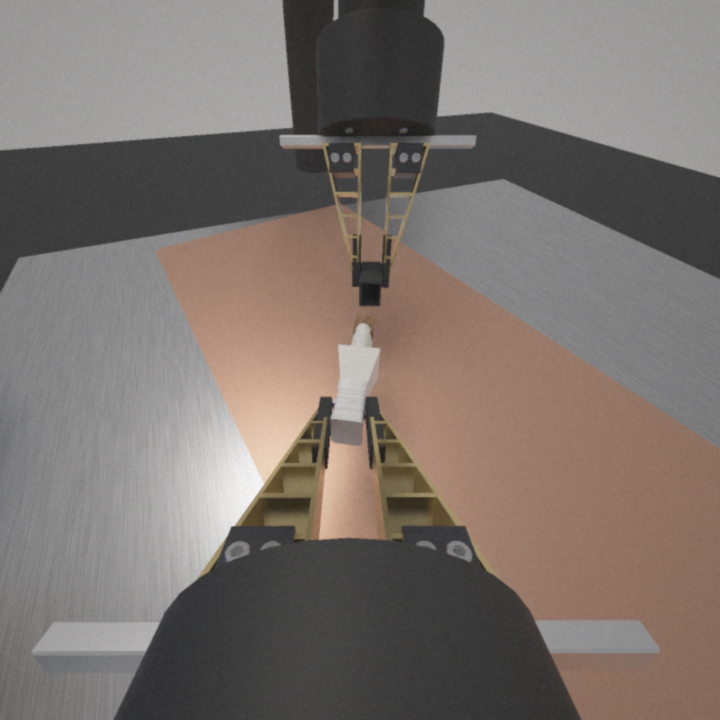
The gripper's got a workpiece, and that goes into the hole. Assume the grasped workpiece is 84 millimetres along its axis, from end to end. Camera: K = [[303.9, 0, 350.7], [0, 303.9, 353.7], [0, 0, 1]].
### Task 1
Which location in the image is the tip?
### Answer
[365, 323]
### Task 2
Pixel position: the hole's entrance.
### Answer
[370, 294]
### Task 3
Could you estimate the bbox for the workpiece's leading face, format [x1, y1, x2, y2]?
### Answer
[358, 314, 373, 331]
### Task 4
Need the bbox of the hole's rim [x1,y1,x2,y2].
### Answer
[360, 283, 379, 305]
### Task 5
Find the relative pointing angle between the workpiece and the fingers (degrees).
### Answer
24 degrees
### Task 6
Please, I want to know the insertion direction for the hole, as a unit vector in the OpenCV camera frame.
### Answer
[0.07, -0.66, 0.75]
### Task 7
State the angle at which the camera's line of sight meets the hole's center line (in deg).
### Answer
30 degrees
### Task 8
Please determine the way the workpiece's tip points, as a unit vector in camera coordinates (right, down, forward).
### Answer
[0.14, -0.70, 0.70]
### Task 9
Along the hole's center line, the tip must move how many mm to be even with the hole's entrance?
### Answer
38.0 mm
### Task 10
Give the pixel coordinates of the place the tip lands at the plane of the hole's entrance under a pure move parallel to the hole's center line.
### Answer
[367, 294]
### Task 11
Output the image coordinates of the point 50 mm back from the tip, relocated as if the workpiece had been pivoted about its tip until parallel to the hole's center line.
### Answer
[362, 376]
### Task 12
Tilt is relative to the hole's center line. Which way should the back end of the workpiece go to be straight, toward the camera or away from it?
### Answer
Toward the camera, by 4°.
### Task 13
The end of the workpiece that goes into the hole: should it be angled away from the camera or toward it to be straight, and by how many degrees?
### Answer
Away from the camera, 4°
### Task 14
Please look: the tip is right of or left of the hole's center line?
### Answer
left
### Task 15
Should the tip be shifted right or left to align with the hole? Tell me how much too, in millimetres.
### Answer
right, 2.2 mm
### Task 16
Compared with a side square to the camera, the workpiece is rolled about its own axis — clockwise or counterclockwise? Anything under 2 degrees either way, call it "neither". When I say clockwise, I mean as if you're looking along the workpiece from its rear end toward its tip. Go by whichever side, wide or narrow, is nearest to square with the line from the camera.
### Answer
counterclockwise
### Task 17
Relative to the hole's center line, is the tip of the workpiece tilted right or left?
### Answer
right
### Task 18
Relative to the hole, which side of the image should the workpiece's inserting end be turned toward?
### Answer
Left
